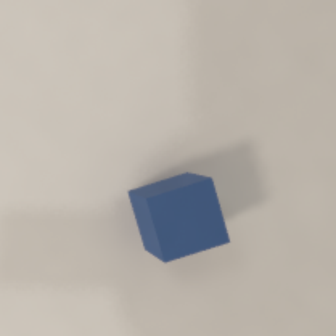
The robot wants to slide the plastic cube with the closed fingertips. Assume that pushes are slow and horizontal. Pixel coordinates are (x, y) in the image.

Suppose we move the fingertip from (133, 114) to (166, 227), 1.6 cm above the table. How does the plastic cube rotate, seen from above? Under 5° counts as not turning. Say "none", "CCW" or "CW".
CCW
